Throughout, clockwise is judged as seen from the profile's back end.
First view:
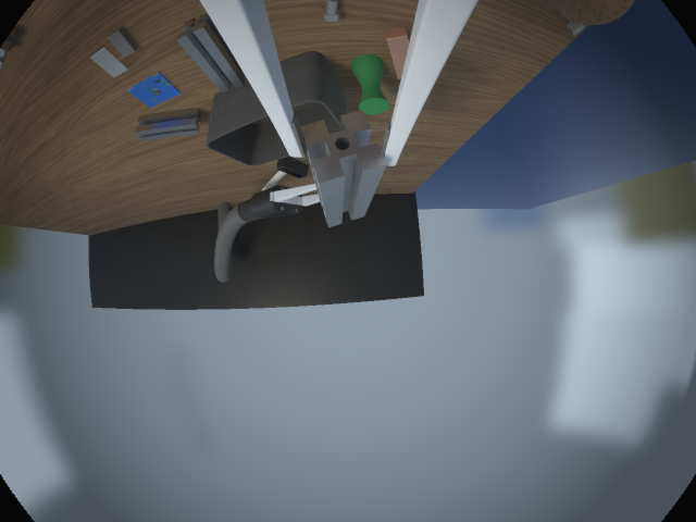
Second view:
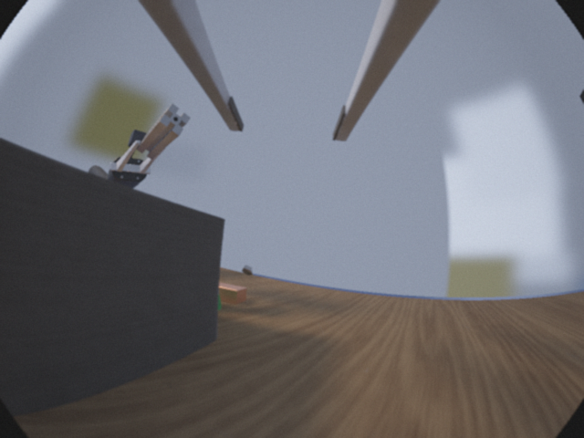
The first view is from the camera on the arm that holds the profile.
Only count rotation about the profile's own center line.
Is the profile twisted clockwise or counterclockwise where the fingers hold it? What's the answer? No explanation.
Counterclockwise
